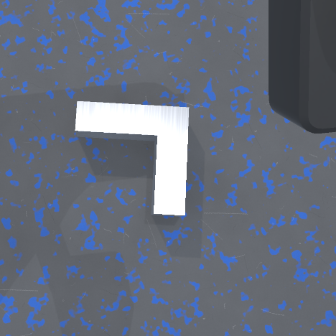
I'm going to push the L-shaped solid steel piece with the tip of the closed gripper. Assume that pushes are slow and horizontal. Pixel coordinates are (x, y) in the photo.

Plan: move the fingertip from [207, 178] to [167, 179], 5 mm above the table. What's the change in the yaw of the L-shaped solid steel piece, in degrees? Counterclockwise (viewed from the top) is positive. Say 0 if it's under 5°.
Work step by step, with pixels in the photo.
In the photo, it goes mostly left.
The center of mass is at [146, 144].
The push's line passes below the center of mass.
Pushing left, below the center of mass, turns it clockwise.
Answer: -15
